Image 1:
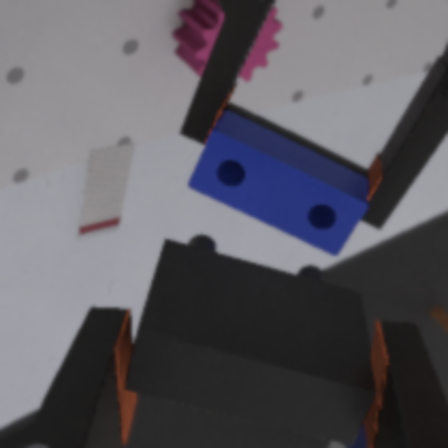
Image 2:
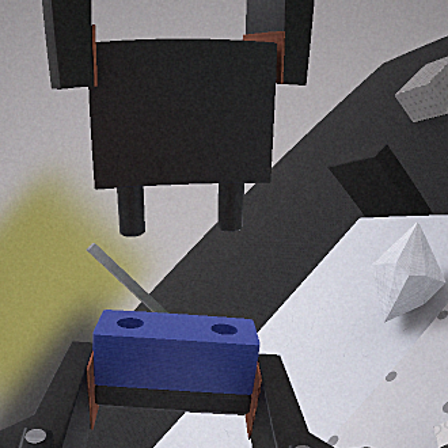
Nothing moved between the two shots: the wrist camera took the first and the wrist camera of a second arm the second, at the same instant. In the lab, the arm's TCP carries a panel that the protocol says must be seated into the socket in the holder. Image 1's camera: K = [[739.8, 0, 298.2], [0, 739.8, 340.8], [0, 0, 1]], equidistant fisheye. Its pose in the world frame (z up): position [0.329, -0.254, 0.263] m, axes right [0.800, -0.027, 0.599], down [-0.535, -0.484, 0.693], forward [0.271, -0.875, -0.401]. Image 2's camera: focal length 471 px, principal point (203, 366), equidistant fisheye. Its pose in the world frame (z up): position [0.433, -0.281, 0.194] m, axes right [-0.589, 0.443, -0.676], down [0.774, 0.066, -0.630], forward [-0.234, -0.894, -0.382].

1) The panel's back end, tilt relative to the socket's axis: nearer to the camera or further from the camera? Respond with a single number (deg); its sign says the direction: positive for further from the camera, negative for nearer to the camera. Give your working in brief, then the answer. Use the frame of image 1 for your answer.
Tip at (256, 261)
50 mm back along its center line: (250, 387)
If it were straight, that would be at (216, 404)
The difference has a component of 23.1 px nearer to the camera
At about 3.99 px/mm, that's 23.1 / 3.99 = 5.8 mm
Its back end leans asin(5.8 / 50) = 7° that way, so its tip points further from the camera
Answer: -7

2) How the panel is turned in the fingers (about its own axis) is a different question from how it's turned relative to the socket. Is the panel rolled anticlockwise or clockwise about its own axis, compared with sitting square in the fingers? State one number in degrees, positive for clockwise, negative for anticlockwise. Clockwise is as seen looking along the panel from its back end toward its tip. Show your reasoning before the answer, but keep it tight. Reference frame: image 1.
Across its tip, its midline runs from (188, 242) to (323, 280)
Square in the fingers, that would run from (186, 258) to (327, 265)
So it's rolled about 14° clockwise
Answer: 14

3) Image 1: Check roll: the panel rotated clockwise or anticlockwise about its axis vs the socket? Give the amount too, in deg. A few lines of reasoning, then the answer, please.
Across its tip, its midline runs from (188, 242) to (323, 280)
Matched to the socket, that would run from (191, 234) to (319, 288)
So it's rolled about 8° anticlockwise
Answer: Anticlockwise, 8 degrees

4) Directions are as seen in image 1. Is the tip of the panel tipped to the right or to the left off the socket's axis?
Left

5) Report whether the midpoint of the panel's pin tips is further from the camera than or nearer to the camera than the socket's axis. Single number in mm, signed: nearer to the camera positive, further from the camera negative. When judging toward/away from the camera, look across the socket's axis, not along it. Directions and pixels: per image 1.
-4.6

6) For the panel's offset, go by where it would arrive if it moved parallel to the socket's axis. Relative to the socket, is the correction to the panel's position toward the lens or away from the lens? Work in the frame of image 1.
Toward the lens
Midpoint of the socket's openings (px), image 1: (276, 195)
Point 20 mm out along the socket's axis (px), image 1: (266, 232)
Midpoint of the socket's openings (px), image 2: (177, 326)
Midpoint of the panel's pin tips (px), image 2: (181, 230)
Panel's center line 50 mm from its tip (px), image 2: (180, 45)
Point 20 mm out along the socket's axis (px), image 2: (182, 257)
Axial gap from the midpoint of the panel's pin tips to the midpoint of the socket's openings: 26.6 mm
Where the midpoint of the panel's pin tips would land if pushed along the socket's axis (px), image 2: (175, 319)
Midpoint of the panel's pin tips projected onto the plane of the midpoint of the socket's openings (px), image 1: (271, 209)
